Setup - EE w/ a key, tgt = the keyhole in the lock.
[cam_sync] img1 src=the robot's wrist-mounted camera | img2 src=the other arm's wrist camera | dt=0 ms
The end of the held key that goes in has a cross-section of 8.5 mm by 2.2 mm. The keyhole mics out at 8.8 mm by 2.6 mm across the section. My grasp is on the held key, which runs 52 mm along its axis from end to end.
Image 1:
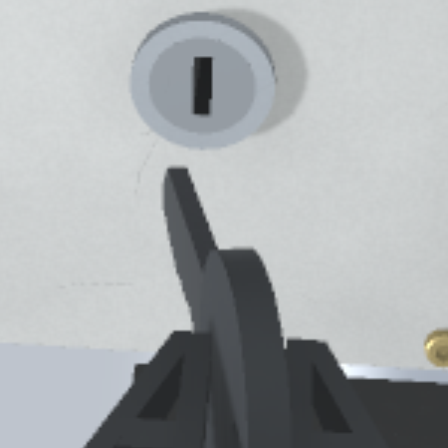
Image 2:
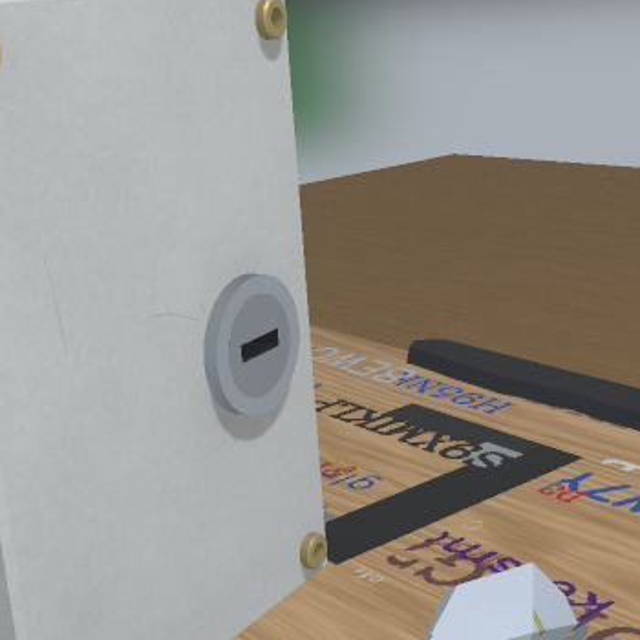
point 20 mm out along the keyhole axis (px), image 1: (188, 178)
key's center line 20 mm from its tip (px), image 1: (199, 275)
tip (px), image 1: (172, 193)
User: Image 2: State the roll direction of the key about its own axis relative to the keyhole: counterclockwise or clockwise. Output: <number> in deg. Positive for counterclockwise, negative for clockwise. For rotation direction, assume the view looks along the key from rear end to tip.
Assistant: 0
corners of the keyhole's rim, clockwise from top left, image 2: (240, 345), (277, 328), (279, 345), (242, 363)
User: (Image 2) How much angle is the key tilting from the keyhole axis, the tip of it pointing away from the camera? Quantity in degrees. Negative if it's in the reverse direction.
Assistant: -18
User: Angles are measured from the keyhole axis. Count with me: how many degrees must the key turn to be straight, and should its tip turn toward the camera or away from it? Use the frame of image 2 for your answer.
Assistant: 18 degrees, away from the camera.
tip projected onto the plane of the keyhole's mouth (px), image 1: (191, 84)
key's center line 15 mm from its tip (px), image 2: (528, 381)
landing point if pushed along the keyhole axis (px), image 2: (260, 334)
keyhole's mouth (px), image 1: (202, 86)
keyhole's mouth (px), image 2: (260, 345)
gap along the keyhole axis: 23.3 mm
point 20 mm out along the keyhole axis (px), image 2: (387, 360)
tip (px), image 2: (410, 351)
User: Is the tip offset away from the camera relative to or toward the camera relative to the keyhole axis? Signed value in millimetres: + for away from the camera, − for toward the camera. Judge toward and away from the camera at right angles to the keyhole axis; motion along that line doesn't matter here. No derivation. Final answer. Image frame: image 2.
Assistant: -0.3
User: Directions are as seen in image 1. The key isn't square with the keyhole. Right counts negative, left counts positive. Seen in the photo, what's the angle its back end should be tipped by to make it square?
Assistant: 12°
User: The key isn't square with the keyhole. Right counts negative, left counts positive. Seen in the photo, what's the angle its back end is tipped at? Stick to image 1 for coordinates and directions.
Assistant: -12°
